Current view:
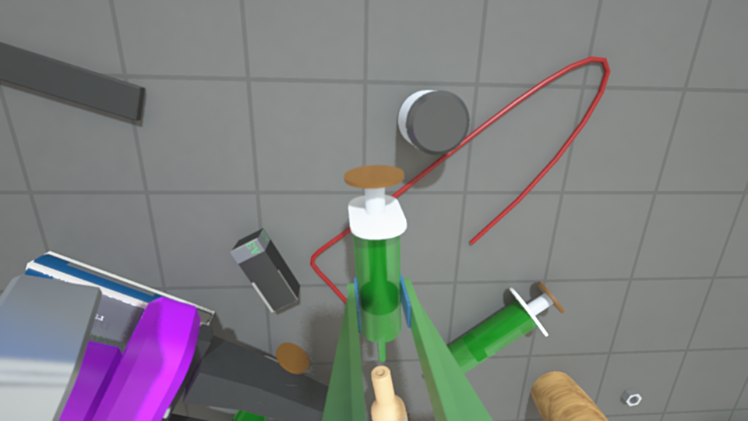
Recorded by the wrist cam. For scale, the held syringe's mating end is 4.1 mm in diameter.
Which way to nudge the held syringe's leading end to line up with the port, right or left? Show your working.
Leading end at (382, 359), port at (380, 372)
Gap along the axis ≈ 9.7 mm
Pushed straight in, it lands at (385, 375)
Its miss has a component of 4.6 px right
Scale that way ≈ 2.12 px/mm
Offset = 4.6 / 2.12 = 2.2 mm
Final answer: Left

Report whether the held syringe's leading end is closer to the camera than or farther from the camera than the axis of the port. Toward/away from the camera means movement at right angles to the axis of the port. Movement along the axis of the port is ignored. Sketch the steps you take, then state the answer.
Leading end at (382, 359), port at (380, 372)
Gap along the axis ≈ 9.7 mm
Pushed straight in, it lands at (385, 375)
Its miss has a component of 4.3 px closer to the camera
Scale that way ≈ 1.59 px/mm
Offset = 4.3 / 1.59 = 2.7 mm
Final answer: Closer

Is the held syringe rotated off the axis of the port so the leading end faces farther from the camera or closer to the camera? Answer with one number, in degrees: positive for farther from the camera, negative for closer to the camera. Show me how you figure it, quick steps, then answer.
Leading end at (382, 359)
50 mm back along its center line: (378, 267)
If it were straight, that would be at (362, 263)
The difference has a component of 6.1 px closer to the camera
At about 1.14 px/mm, that's 6.1 / 1.14 = 5.4 mm
Its rear end leans asin(5.4 / 50) = 6° that way, so its leading end points farther from the camera
Final answer: 6

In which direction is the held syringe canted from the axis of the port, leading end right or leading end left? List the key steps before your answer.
Leading end at (382, 359)
50 mm back along its center line: (378, 267)
If it were straight, that would be at (362, 263)
The difference has a component of 13.8 px right
At about 2.45 px/mm, that's 13.8 / 2.45 = 5.6 mm
Its rear end leans asin(5.6 / 50) = 6° that way, so its leading end points left
Final answer: Left

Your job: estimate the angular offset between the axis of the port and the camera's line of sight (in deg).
47°

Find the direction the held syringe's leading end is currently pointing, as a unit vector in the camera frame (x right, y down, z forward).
[0.05, 0.91, 0.42]

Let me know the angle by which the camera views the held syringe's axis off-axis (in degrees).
43°
